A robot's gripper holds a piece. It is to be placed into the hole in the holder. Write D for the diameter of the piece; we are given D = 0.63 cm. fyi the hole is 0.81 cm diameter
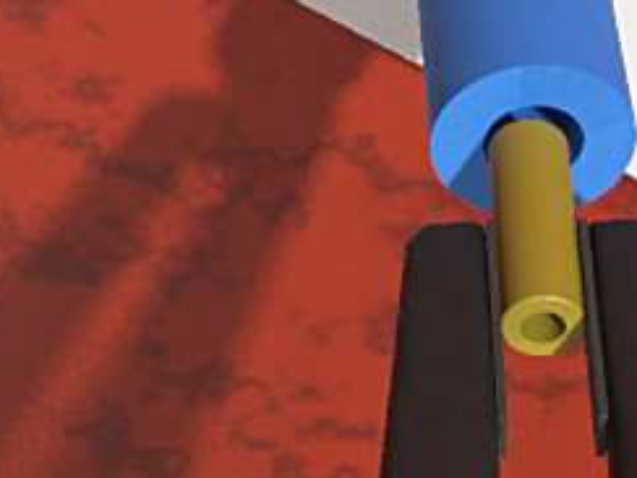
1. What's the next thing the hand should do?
Move the piece 0.9 mm to the far side. Then guide it straight in.
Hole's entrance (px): (533, 143)
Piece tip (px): (528, 149)
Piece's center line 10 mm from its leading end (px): (535, 239)
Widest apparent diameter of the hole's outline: 101 px
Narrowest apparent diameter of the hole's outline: 74 px
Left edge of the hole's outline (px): (483, 149)
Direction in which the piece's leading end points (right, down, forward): [-0.01, -0.63, 0.78]
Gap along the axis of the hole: 1.5 mm
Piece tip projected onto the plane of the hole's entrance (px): (526, 136)
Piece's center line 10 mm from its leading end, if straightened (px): (540, 240)
